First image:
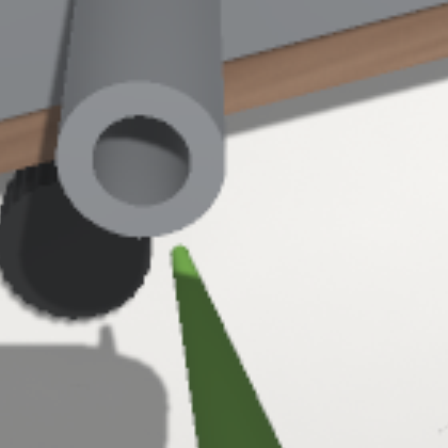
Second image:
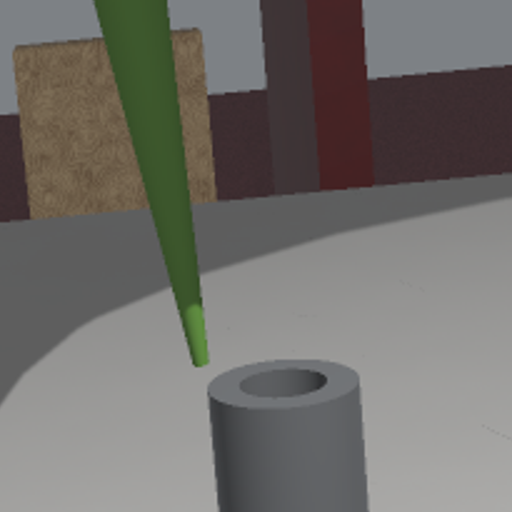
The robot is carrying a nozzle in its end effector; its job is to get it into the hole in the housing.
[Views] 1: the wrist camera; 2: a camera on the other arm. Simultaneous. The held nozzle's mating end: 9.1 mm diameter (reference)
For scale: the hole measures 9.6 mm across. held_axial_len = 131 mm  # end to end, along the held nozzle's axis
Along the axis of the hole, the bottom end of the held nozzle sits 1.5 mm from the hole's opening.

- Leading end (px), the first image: (179, 253)
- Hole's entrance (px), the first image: (141, 161)
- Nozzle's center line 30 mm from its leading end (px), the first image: (226, 408)
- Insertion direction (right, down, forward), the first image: [-0.08, -0.60, 0.80]
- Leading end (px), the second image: (201, 363)
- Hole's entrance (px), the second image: (283, 382)
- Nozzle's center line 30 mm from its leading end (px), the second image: (151, 107)
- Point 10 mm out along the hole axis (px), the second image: (275, 294)
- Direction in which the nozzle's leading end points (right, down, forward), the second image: [0.19, 0.92, 0.33]
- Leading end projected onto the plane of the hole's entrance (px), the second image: (202, 376)
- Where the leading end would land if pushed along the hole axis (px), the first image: (179, 246)
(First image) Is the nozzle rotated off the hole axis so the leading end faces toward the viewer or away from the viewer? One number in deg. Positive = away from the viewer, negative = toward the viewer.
2
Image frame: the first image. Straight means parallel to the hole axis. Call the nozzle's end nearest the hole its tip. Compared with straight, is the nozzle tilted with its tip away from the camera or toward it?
It's tilted with its tip away from the camera.
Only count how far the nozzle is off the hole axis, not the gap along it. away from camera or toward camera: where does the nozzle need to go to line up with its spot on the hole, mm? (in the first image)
toward camera, 9.0 mm
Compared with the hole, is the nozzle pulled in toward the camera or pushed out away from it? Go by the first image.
Pushed out
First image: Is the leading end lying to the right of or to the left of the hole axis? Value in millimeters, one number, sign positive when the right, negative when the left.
3.9
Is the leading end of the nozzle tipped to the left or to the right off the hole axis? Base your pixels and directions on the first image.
Left
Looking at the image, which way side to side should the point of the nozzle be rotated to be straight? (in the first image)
Right
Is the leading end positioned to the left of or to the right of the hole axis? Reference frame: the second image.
Left
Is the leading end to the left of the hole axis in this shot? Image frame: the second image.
Yes
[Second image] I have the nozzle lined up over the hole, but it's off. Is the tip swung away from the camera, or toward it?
Away from the camera.
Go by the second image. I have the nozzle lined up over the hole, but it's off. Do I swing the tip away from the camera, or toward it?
Toward the camera.
